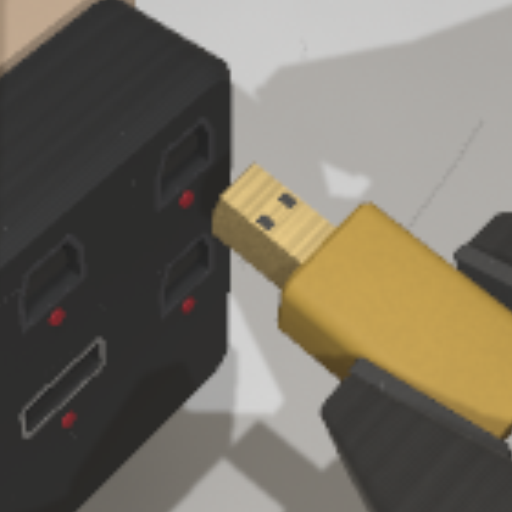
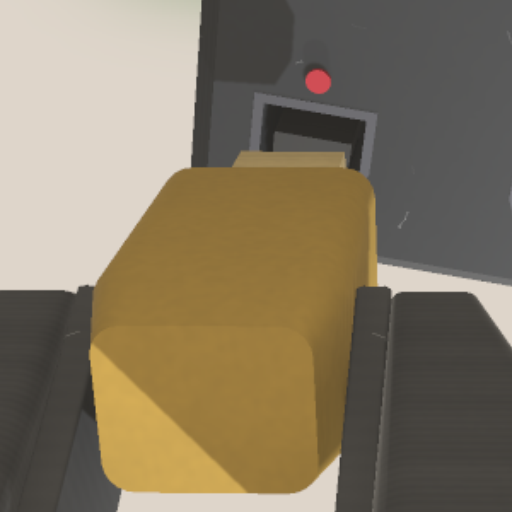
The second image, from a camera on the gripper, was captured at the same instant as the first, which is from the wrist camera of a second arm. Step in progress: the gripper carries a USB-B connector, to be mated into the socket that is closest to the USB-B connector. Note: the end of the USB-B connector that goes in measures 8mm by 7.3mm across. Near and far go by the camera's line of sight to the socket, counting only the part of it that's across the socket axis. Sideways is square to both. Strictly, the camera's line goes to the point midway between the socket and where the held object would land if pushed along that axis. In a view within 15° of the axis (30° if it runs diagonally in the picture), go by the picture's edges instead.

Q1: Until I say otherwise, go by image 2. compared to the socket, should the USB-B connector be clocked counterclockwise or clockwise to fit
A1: clockwise
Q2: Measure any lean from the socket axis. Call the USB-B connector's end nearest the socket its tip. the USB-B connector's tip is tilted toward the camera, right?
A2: no
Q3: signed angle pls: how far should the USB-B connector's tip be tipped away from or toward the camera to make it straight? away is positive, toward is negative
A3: -10°
